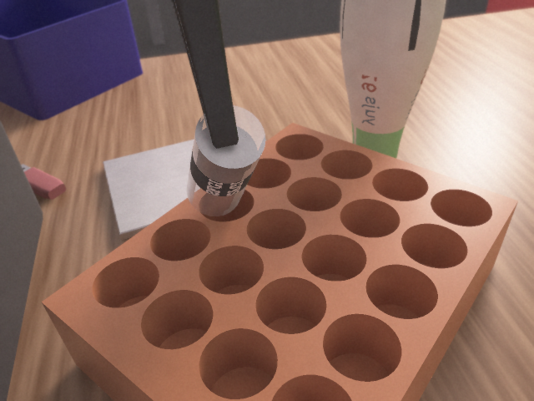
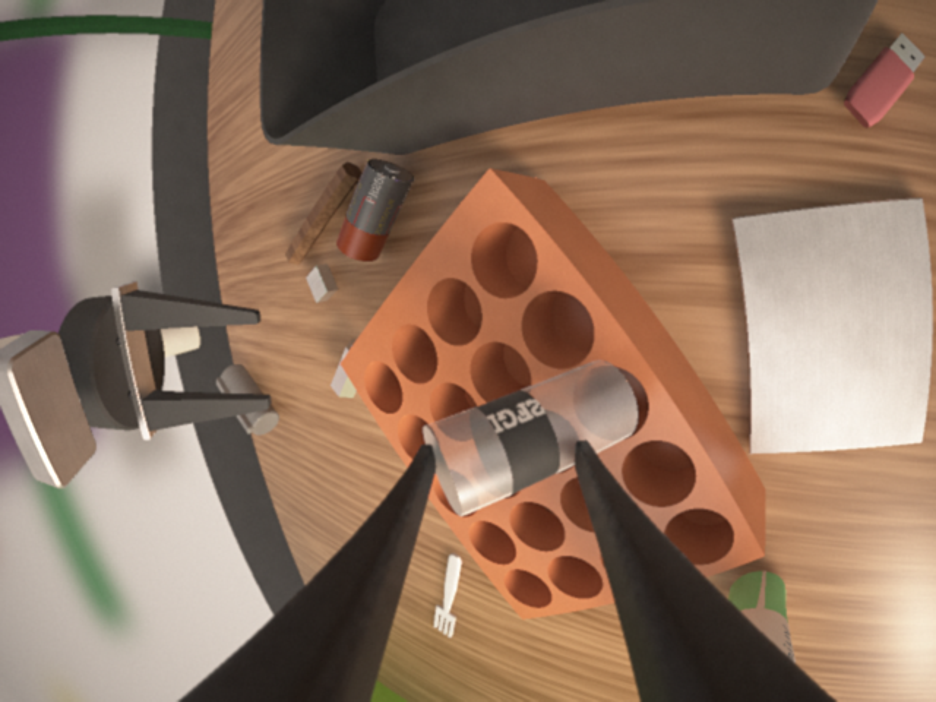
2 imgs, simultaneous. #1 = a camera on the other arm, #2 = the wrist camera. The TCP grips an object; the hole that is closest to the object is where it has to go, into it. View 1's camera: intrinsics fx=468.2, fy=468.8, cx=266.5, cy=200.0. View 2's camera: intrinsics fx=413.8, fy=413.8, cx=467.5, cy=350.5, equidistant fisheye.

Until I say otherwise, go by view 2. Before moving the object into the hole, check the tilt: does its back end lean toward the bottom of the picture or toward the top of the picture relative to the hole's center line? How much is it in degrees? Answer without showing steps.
11 degrees down
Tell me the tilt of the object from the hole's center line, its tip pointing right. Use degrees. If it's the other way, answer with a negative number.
32
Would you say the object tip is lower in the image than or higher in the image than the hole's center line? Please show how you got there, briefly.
Tip at (611, 398), hole at (610, 404)
Gap along the axis ≈ 6.4 mm
Pushed straight in, it lands at (617, 391)
Its miss has a component of 14.5 px toward the top of the picture
Scale that way ≈ 2.89 px/mm
Offset = 14.5 / 2.89 = 5.0 mm
Answer: Higher
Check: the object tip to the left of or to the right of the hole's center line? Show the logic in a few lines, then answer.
Tip at (611, 398), hole at (610, 404)
Gap along the axis ≈ 6.4 mm
Pushed straight in, it lands at (617, 391)
Its miss has a component of 5.3 px right
Scale that way ≈ 3.01 px/mm
Offset = 5.3 / 3.01 = 1.8 mm
Answer: Right
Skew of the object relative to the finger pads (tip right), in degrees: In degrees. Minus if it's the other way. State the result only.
63
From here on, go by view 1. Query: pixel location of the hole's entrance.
(226, 203)
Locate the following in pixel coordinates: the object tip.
(213, 191)
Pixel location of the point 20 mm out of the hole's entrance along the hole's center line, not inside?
(221, 168)
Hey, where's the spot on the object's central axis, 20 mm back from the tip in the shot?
(219, 174)
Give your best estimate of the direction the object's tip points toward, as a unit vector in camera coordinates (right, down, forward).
[-0.21, 0.34, 0.92]
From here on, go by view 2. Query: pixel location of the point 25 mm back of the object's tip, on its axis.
(542, 429)
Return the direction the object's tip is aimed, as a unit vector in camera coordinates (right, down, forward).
[0.91, -0.30, 0.30]
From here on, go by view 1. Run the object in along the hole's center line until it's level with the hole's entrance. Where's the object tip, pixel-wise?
(215, 202)
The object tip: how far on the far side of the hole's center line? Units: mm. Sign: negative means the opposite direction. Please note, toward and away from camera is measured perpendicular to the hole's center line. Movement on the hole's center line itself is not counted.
2.0
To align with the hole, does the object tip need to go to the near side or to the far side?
Near side
